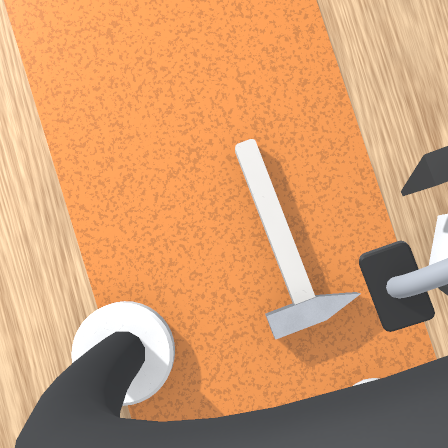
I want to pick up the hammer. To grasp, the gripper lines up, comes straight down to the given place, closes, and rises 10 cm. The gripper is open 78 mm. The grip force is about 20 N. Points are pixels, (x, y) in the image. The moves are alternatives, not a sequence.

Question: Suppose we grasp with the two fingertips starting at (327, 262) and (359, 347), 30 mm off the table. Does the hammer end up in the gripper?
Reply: No

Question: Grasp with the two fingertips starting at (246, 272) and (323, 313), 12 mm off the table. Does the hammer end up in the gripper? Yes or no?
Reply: No

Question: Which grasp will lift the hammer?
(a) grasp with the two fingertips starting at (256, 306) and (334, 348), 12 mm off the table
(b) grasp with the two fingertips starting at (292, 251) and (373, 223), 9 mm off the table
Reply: (a)

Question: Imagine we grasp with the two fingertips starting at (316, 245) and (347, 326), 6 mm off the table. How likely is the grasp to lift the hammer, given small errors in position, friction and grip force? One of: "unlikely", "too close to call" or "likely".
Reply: likely
